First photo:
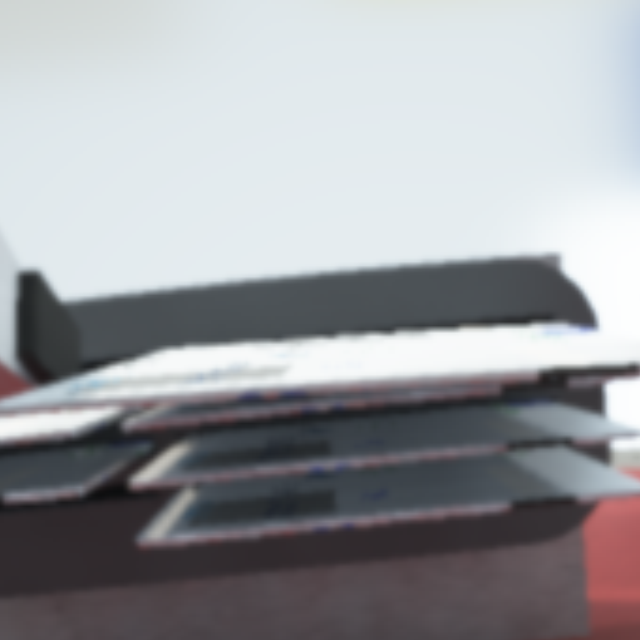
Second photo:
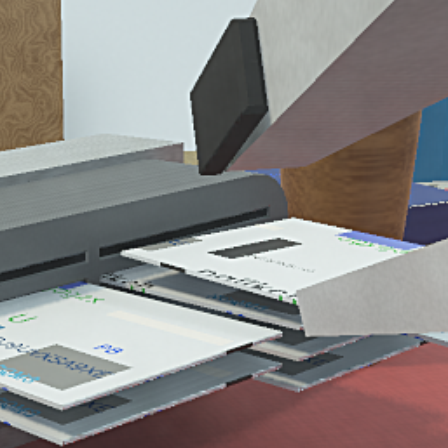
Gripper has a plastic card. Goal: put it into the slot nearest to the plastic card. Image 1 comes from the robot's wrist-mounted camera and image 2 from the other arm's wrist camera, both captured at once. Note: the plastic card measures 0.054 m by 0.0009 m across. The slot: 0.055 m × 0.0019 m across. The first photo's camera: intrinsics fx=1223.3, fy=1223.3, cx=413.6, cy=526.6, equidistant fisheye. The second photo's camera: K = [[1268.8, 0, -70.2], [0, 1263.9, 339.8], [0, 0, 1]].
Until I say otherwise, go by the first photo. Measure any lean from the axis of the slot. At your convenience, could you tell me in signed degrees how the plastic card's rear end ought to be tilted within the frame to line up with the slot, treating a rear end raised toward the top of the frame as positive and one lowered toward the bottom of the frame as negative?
+2°

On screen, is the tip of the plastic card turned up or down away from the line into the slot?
up

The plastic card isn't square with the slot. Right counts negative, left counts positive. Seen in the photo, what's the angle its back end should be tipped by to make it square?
-2°

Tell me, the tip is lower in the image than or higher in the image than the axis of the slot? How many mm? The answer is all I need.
0.0 mm

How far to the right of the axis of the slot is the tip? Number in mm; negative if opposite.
0.0

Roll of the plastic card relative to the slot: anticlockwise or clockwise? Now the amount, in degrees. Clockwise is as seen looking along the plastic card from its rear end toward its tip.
Clockwise, 2°

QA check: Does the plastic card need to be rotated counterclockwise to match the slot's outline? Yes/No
Yes
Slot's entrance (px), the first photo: [362, 339]
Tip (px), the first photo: [364, 339]
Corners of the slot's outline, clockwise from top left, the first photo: [174, 352], [548, 316], [549, 329], [175, 365]
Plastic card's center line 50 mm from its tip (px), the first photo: [365, 357]
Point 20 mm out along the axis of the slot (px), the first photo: [368, 339]
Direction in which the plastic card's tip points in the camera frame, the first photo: [-0.04, -0.19, 0.98]
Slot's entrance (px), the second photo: [189, 231]
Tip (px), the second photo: [211, 235]
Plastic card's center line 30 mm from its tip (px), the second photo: [320, 262]
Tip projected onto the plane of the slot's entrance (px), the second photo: [189, 231]
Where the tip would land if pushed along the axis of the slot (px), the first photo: [362, 339]
